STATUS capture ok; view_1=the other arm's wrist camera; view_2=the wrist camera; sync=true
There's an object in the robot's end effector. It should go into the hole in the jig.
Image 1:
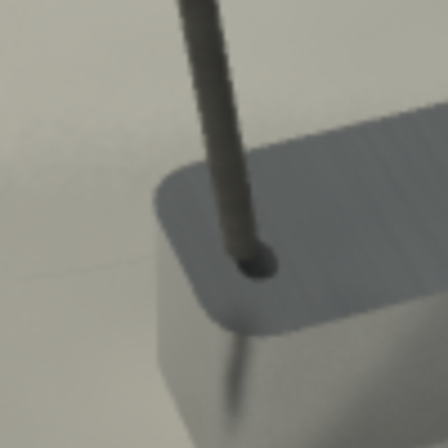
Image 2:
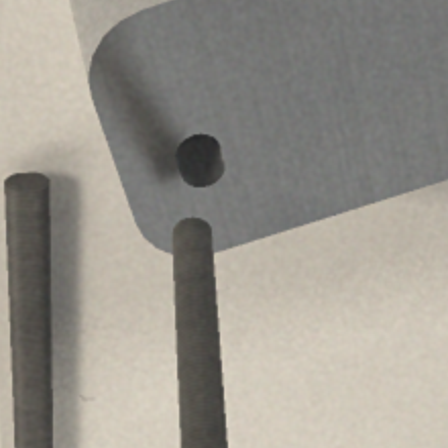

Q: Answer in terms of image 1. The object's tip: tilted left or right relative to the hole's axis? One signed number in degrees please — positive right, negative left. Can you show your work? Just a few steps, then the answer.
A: Tip at (241, 242)
30 mm back along its center line: (214, 93)
If it were straight, that would be at (243, 77)
The difference has a component of 28.8 px left
At about 7.77 px/mm, that's 28.8 / 7.77 = 3.7 mm
Its tail end leans asin(3.7 / 30) = 7° that way, so its tip points right
Answer: 7

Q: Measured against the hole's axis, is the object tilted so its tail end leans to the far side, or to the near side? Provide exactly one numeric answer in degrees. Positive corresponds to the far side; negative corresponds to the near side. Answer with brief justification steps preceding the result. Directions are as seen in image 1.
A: If it were straight, the object would be seen about 45° from end-on
It's seen about 40° from end-on
Its tail end leans 45 - 40 = 5° to the near side, so its tip points to the far side
Answer: -5

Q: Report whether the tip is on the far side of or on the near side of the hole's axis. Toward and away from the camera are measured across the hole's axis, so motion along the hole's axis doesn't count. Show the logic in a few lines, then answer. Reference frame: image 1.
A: Image 1: tip at (241, 242), hole at (256, 260)
Image 2: tip at (191, 236), hole at (200, 161)
Let g be the gap along the axis, d the offset away from image 1's camera, and s the offset to the right in image 1
s ≈ -2.1 mm
In image 1 it looks 2.4 mm out along the axis: 0.71 g + 0.71 d = 2.4
In image 2 it looks 8.5 mm out along the axis: 0.56 g - 0.77 d + 0.32 s = 8.5
Solving: g = 8.9 mm, d = -5.5 mm
Answer: Near side

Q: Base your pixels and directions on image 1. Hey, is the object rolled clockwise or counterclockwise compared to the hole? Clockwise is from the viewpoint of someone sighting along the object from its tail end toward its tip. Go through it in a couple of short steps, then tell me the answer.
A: Across its tip, its midline runs from (227, 244) to (255, 240)
Matched to the hole, that would run from (228, 247) to (254, 237)
So it's rolled about 15° clockwise
Answer: Clockwise

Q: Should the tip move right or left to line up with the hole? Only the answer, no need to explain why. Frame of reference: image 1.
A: Right

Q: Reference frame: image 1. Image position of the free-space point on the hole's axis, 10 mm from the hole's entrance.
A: (257, 209)

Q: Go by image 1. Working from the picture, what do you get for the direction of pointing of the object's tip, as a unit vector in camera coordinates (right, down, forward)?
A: [0.15, 0.66, 0.74]

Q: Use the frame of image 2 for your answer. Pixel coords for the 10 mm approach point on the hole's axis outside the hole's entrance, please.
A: (215, 205)

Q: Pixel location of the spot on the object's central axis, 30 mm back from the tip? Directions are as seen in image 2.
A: (202, 417)

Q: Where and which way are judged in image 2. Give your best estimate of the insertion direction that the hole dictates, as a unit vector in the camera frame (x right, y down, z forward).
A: [-0.13, -0.66, 0.74]

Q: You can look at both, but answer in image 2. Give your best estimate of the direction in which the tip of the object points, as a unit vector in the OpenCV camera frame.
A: [0.00, -0.73, 0.68]

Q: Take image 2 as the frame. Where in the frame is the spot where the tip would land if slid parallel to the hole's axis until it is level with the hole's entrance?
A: (180, 197)

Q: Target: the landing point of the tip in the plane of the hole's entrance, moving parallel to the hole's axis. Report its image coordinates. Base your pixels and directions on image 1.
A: (241, 287)

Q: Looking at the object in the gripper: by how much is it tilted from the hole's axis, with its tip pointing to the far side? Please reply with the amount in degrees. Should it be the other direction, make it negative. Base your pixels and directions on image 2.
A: -3

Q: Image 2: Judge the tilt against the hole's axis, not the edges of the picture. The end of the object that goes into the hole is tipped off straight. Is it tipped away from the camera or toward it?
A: toward

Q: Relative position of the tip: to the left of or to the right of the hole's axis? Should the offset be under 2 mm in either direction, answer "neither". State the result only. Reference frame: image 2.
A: Left

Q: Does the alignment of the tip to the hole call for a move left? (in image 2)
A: No
